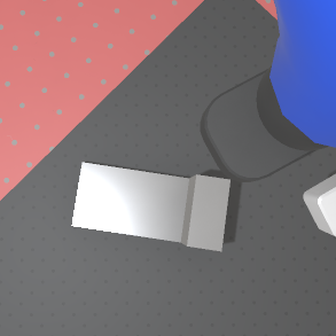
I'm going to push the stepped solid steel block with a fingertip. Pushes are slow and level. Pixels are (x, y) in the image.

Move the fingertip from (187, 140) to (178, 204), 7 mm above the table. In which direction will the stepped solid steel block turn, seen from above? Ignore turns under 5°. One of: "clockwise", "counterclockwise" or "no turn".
clockwise
